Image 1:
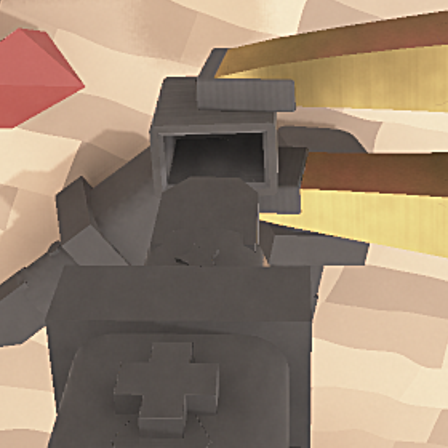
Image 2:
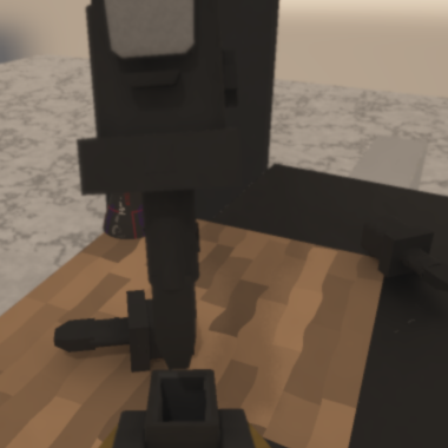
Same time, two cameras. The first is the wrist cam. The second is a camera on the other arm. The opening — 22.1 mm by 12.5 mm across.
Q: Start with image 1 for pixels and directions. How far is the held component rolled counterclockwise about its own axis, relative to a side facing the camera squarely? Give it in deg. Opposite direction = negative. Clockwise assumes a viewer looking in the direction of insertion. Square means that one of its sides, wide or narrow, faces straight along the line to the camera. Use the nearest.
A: 8
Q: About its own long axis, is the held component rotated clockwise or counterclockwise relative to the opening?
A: Clockwise
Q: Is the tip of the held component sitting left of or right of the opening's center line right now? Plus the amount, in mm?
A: 0.8 mm right
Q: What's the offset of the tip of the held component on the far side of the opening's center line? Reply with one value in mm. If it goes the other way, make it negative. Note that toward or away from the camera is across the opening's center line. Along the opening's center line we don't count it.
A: 0.3
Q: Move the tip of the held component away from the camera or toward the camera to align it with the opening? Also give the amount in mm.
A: 0.3 mm toward
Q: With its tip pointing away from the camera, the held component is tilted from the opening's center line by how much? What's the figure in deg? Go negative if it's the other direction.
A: -3
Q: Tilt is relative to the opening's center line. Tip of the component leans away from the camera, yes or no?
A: No
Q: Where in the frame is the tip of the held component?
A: x=214, y=187
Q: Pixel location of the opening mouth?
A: x=214, y=161
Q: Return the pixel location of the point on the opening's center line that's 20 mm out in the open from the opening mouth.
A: x=208, y=211
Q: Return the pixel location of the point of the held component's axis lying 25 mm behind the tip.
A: x=203, y=264
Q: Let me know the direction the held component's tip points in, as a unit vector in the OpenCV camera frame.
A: [0.02, -0.37, 0.93]
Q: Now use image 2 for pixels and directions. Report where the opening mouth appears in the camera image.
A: x=182, y=394
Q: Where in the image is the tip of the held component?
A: x=179, y=359
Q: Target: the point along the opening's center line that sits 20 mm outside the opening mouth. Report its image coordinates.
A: x=180, y=323
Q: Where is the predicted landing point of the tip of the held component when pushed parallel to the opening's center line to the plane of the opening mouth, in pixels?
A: x=180, y=396
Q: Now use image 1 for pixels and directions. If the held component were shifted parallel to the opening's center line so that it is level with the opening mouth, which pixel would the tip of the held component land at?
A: x=217, y=162
